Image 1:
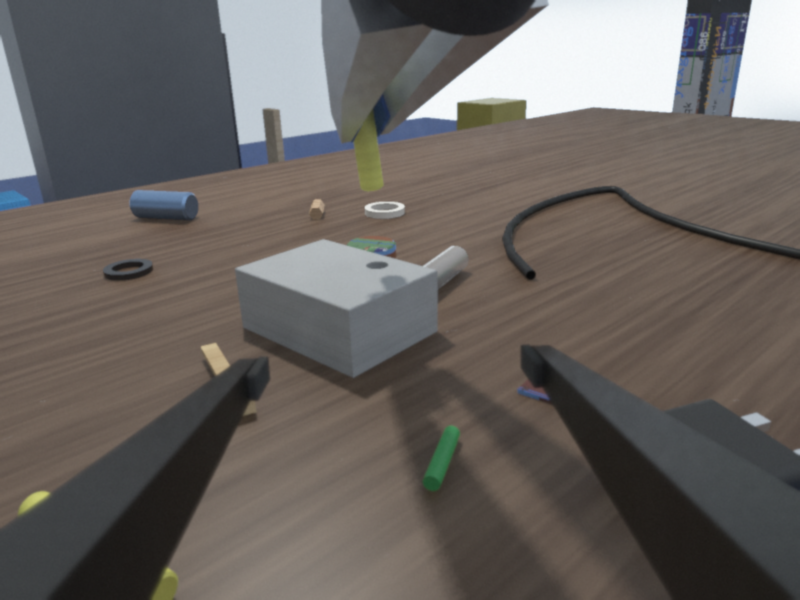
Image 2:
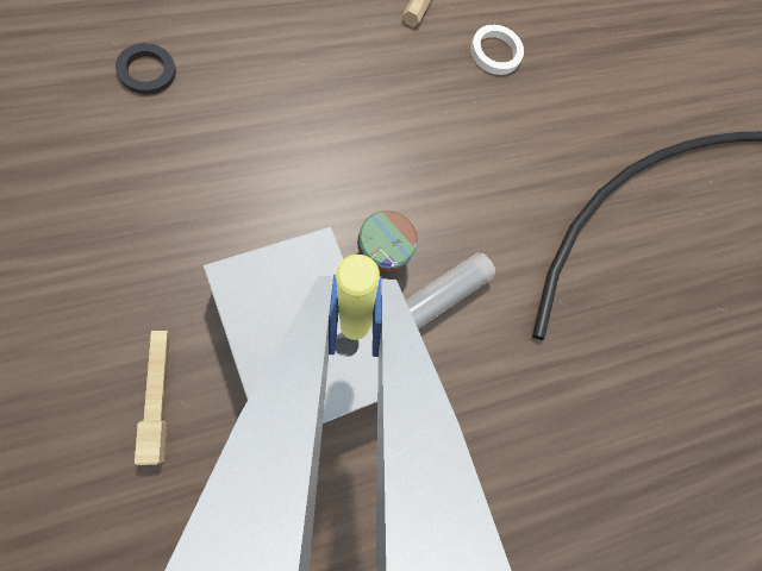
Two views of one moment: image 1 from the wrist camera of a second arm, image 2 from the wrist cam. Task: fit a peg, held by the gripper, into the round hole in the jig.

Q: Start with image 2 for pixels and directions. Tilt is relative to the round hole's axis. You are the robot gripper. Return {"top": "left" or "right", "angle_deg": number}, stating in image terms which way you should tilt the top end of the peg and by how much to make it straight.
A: {"top": "right", "angle_deg": 6}
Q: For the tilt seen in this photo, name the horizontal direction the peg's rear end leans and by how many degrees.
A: Left, 6°
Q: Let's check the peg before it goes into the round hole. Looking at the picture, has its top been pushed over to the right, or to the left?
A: Left
